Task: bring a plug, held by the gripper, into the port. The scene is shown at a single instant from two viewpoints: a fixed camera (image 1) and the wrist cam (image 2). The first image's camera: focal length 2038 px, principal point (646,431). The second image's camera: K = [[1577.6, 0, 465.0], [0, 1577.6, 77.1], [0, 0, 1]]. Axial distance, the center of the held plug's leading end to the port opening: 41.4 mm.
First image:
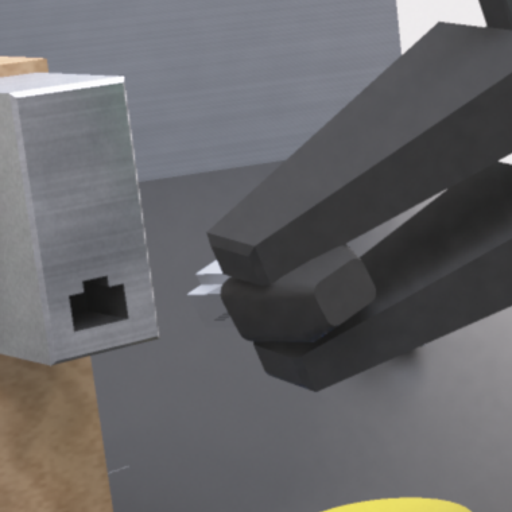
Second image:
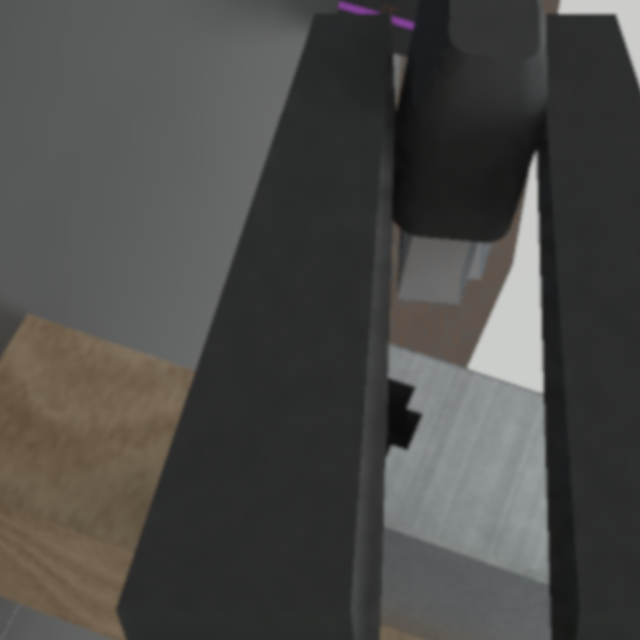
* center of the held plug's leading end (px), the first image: (219,293)
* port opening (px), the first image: (99,307)
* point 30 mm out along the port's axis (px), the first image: (186,324)
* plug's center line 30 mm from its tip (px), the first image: (312,292)
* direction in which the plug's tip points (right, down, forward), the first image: [-0.68, -0.04, 0.74]
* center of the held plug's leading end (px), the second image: (429,256)
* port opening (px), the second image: (373,417)
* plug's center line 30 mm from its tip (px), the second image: (475,79)
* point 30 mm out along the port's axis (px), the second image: (371,292)
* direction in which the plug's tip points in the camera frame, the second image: [-0.16, 0.63, 0.76]
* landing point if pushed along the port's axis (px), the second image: (422,437)
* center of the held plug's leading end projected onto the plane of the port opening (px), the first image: (95,272)
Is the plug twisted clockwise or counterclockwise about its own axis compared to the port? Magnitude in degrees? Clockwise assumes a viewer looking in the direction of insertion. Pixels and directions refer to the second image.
counterclockwise, 19°
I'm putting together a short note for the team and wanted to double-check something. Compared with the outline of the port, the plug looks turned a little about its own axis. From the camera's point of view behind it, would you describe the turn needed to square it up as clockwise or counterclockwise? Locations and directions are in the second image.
Clockwise
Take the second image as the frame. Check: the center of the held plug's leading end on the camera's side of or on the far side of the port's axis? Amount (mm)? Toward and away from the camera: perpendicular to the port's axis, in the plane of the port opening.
camera's side, 2.7 mm
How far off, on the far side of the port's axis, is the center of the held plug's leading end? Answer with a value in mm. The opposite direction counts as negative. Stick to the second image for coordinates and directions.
-2.7
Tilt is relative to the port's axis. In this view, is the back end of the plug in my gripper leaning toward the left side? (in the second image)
No
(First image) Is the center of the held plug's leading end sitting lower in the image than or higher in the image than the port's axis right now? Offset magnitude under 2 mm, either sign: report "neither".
higher
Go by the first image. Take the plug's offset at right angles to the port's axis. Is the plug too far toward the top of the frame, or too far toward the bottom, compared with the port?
Too far toward the top
